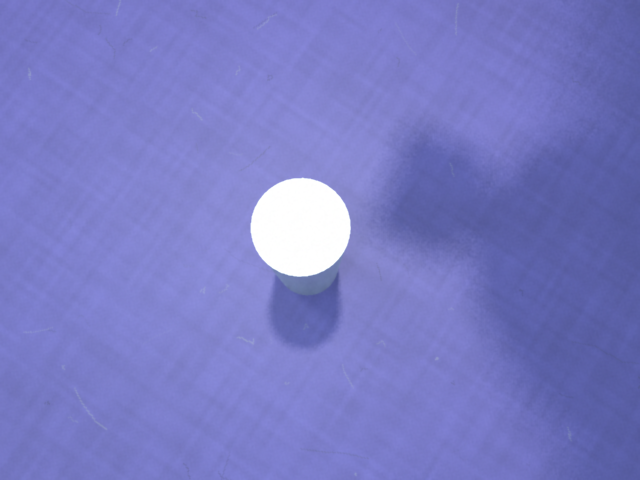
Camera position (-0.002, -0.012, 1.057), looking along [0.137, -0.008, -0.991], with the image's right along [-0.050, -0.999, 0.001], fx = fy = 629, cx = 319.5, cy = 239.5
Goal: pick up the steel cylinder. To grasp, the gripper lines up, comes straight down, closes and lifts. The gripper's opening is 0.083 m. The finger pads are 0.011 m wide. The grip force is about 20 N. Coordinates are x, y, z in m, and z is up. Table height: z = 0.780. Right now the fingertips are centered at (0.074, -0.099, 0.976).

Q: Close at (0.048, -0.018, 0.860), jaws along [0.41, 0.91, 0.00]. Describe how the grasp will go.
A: The fingers miss it, and close on air.
